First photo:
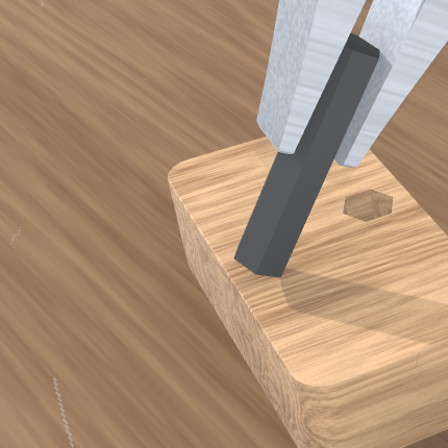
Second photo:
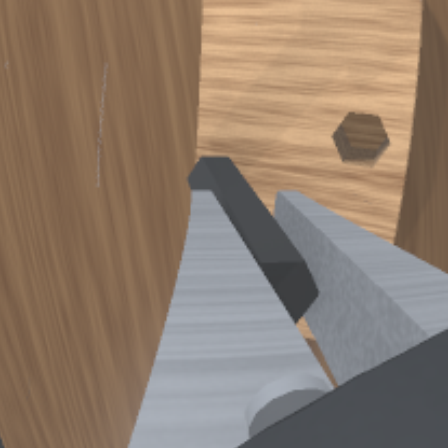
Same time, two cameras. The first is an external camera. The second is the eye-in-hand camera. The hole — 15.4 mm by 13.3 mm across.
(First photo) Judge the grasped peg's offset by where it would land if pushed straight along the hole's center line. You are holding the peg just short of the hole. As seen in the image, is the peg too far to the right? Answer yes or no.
No

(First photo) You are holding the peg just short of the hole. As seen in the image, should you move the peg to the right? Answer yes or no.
Yes

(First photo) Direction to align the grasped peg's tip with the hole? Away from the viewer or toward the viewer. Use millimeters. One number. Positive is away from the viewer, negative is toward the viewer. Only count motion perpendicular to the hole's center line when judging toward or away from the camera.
26

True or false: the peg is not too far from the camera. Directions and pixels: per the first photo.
True

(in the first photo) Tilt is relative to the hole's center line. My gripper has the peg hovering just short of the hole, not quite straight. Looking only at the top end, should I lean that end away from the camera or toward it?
Toward the camera.

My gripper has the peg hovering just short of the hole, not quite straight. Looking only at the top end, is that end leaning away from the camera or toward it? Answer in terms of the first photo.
Away from the camera.
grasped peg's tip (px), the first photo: (259, 262)
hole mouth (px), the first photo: (368, 205)
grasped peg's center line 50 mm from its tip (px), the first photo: (335, 85)
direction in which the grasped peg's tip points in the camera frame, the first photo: [-0.44, 0.78, 0.45]
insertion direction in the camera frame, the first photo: [0.02, 0.72, 0.70]
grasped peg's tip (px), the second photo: (213, 178)
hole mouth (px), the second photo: (361, 139)
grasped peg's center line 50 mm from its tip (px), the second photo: (261, 265)
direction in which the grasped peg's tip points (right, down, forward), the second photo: [-0.03, -0.25, 0.97]
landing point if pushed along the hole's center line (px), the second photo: (219, 174)
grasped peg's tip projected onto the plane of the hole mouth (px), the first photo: (261, 276)

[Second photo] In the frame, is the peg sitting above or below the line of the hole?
Below

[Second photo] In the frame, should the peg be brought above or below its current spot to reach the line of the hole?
Above
